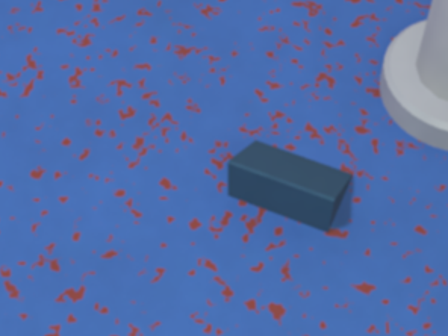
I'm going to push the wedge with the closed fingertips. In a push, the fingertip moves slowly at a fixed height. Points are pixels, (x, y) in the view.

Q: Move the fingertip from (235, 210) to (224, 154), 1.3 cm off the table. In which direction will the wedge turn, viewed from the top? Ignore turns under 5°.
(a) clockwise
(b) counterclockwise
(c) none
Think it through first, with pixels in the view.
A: In the view, it goes mostly up.
The center of mass is at (287, 182).
The push's line passes left of the center of mass.
Pushing up, left of the center of mass, turns it clockwise.
Answer: a
